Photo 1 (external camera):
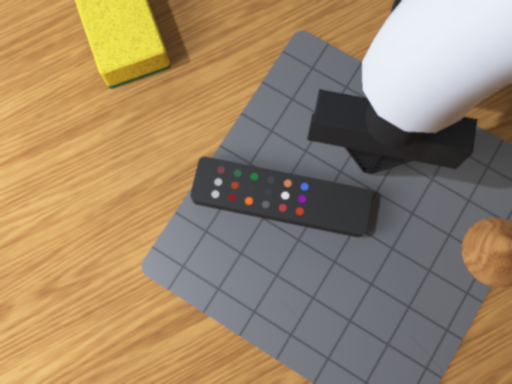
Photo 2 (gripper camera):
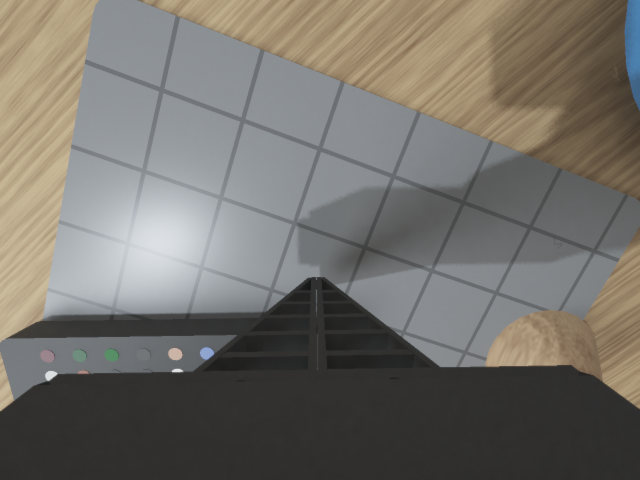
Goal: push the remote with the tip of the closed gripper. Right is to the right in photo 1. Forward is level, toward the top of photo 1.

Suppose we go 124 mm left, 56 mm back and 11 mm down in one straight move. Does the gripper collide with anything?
Yes
